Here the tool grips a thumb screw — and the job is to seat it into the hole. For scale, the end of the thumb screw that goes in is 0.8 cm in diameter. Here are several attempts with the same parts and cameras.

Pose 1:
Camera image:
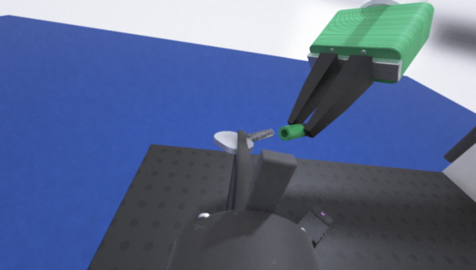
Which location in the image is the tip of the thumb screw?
[270, 132]

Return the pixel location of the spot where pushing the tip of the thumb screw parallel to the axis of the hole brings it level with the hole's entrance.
[283, 130]

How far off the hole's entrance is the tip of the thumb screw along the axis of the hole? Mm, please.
18.6 mm

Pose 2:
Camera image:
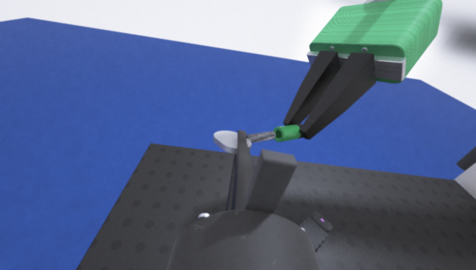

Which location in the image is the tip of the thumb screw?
[272, 135]

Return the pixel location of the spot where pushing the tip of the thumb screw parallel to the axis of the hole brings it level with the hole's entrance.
[278, 134]

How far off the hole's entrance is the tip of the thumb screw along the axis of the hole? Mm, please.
7.1 mm
